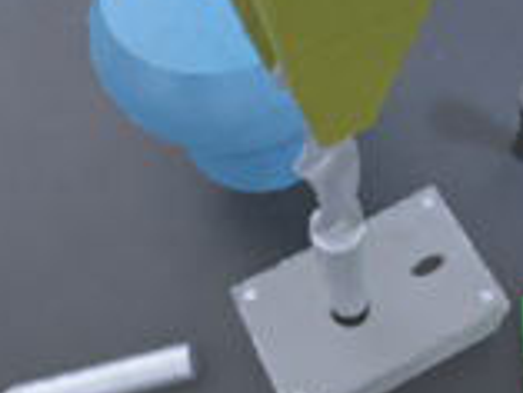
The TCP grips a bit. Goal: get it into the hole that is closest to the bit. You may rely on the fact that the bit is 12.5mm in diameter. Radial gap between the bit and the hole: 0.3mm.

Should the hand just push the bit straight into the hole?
Yes. It's lined up and straight, so slide it straight in.
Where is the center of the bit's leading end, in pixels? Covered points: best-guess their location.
x=348, y=297
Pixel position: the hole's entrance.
x=349, y=307
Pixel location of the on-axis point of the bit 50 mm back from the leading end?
x=338, y=238
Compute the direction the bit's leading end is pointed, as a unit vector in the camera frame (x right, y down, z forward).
[0.07, 0.46, 0.88]
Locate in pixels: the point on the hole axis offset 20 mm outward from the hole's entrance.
x=346, y=288
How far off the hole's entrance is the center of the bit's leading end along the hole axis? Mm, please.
Can't tell exactly at this size: roughly 2 to 27 mm. A closer look would settle it.
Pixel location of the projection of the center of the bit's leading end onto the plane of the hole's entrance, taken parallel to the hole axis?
x=349, y=307
